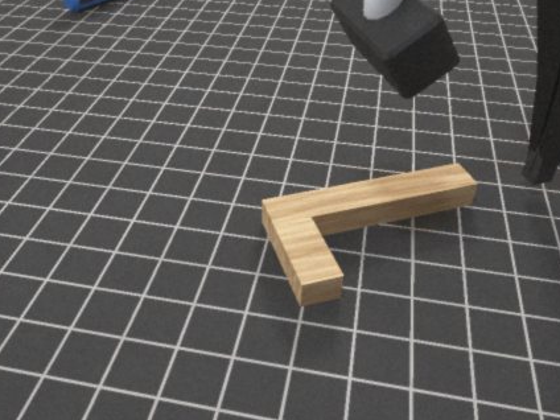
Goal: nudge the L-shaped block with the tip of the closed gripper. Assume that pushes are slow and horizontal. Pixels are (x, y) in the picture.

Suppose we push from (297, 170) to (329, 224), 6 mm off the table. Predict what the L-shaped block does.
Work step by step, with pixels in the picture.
In the picture, it goes mostly down.
The center of mass is at (354, 216).
The push's line passes left of the center of mass.
Pushing down, left of the center of mass, turns it counterclockwise.
Answer: It slides, and turns counterclockwise by about 20° (seen from above).
